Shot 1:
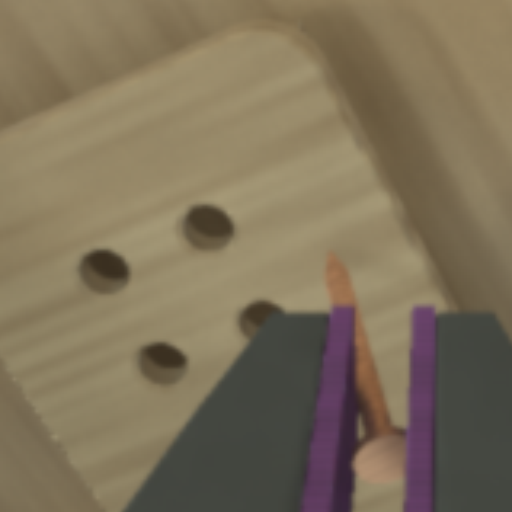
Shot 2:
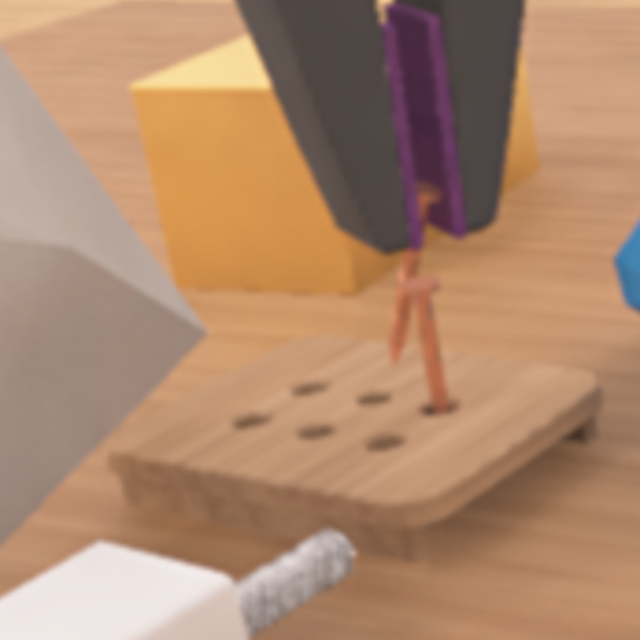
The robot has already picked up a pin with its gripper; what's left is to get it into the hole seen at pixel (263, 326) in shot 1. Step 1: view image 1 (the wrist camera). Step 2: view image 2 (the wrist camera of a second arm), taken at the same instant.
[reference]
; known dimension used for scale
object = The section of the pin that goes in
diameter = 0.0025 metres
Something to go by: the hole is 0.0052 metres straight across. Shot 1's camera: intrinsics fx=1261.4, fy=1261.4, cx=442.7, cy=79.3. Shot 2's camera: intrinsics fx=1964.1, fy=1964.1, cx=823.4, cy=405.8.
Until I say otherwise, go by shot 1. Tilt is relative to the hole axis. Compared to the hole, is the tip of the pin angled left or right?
Left.
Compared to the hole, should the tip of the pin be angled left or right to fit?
Right.
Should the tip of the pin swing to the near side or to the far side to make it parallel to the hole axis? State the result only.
Far side
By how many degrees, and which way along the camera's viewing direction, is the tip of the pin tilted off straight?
5.9° toward the camera
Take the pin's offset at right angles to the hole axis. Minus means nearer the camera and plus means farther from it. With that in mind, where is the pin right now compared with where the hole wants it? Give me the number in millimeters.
-10.2 mm
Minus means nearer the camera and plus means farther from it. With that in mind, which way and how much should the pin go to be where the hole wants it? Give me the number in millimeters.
+10.2 mm
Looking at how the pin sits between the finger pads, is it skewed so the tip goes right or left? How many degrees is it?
Left, 14.0°
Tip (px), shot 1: [330, 252]
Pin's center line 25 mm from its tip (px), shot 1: [380, 437]
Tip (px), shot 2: [393, 365]
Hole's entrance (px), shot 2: [374, 396]
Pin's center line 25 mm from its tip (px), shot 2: [420, 204]
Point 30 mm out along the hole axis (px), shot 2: [336, 192]
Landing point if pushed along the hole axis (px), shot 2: [393, 366]
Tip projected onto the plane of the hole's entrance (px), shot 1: [330, 251]
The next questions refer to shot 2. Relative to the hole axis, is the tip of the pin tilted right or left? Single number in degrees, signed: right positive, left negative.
-17.8
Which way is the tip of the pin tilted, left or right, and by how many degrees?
Left, 17.8 degrees
